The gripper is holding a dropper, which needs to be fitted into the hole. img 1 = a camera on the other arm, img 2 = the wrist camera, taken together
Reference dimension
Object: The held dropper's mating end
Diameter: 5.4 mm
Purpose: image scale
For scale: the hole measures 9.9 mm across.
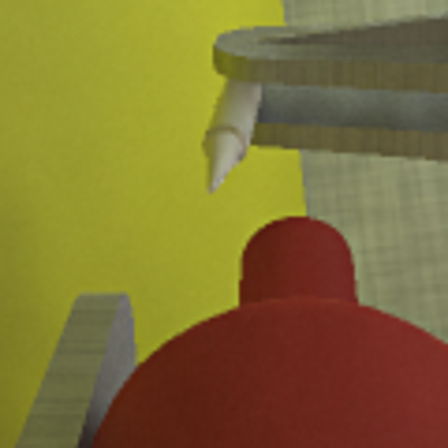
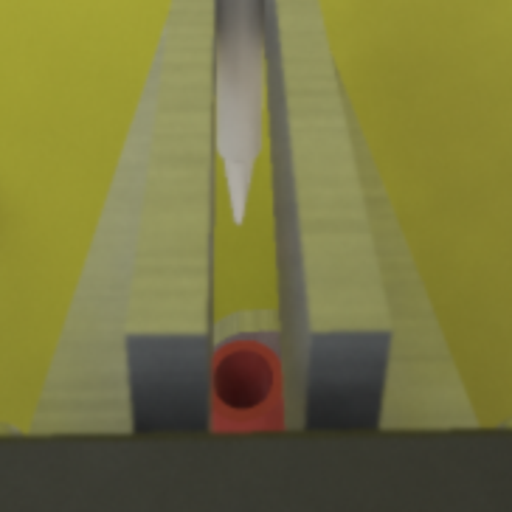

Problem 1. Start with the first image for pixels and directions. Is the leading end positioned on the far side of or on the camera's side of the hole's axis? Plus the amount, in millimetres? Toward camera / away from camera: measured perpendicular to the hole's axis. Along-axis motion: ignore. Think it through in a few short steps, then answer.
The first image: leading end at (211, 189), hole at (297, 265)
The second image: leading end at (238, 221), hole at (243, 378)
Let g be the gap along the axis, d the offset away from the first image's camera, and s the offset to the right in the first image
s ≈ -11.4 mm
In the first image it looks 10.8 mm out along the axis: 0.51 g - 0.85 d - 0.07 s = 10.8
In the second image it looks 2.0 mm across the axis (right is positive): 1.0 d - 0.04 s = 2.0
Solving: g = 22.2 mm, d = 1.5 mm
Final answer: Far side, 1.5 mm
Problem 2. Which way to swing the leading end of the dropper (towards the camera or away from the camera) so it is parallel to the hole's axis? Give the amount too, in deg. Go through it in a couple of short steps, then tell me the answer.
Leading end at (211, 189)
30 mm back along its center line: (233, 119)
If it were straight, that would be at (221, 105)
The difference has a component of 12.9 px away from the camera
At about 5.65 px/mm, that's 12.9 / 5.65 = 2.3 mm
Its tail end leans asin(2.3 / 30) = 4° that way, so its leading end points towards the camera
Final answer: Away, 4 degrees
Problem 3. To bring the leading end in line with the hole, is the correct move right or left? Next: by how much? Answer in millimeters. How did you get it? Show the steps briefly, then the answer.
Leading end at (211, 189), hole at (297, 265)
Gap along the axis ≈ 21.9 mm
Pushed straight in, it lands at (201, 272)
Its miss has a component of 95.1 px left
Scale that way ≈ 8.31 px/mm
Offset = 95.1 / 8.31 = 11.4 mm
Final answer: Right, 11.4 mm
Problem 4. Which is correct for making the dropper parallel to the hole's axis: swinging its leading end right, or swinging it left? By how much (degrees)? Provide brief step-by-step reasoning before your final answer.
Leading end at (211, 189)
30 mm back along its center line: (233, 119)
If it were straight, that would be at (221, 105)
The difference has a component of 12.6 px right
At about 6.15 px/mm, that's 12.6 / 6.15 = 2.0 mm
Its tail end leans asin(2.0 / 30) = 4° that way, so its leading end points left
Final answer: Right, 4 degrees
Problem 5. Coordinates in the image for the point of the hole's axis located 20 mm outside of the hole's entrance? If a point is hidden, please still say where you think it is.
(294, 189)
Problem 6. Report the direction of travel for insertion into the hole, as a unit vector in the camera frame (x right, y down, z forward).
[0.00, 0.43, -0.90]
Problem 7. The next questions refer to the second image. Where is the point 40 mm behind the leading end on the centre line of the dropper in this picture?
(240, 31)
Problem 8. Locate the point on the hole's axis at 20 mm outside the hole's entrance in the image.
(233, 291)
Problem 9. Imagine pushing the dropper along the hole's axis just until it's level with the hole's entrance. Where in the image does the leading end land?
(247, 314)
